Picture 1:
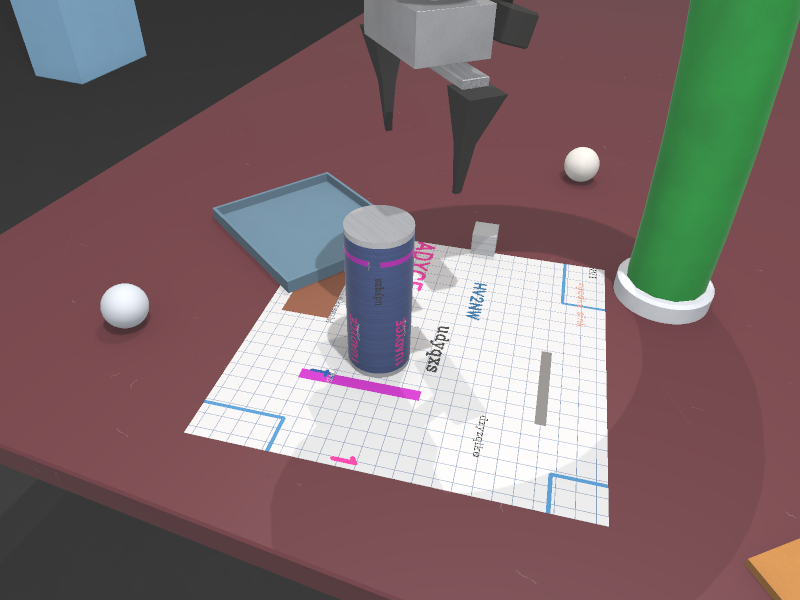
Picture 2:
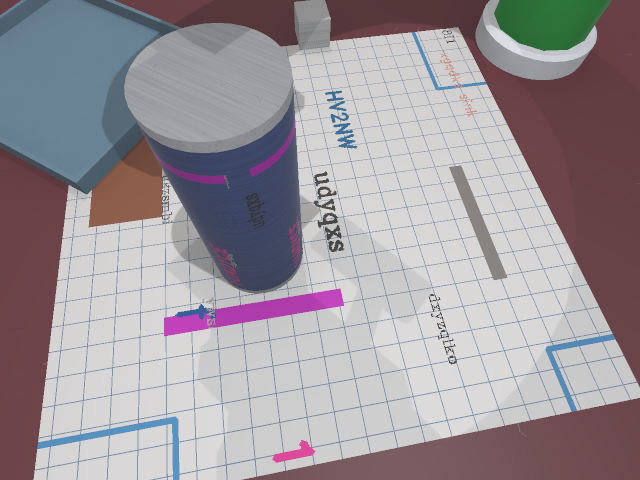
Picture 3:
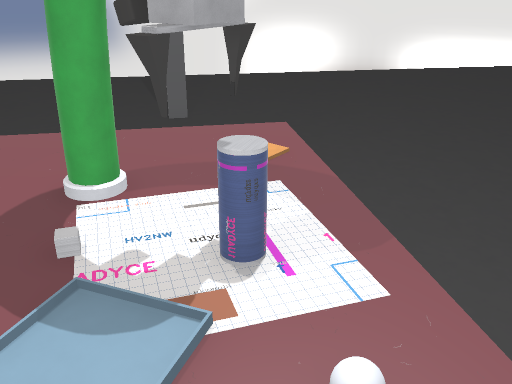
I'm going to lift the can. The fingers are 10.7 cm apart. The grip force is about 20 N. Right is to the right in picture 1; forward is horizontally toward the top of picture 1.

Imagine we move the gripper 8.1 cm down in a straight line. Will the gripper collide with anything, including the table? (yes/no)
no
